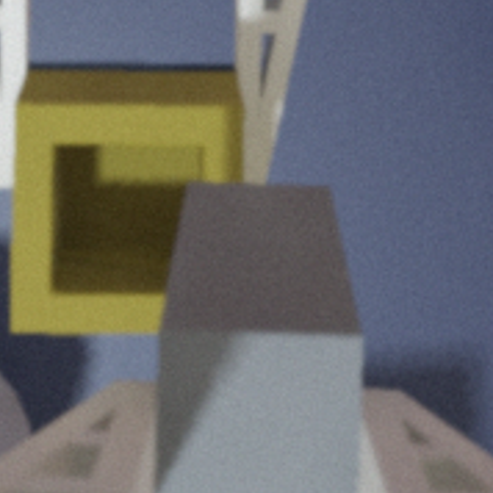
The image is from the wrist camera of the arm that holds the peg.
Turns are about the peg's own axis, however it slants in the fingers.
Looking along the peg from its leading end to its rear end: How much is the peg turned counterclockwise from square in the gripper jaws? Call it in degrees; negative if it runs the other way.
0
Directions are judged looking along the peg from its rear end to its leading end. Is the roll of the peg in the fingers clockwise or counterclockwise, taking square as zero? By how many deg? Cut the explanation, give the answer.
0 deg
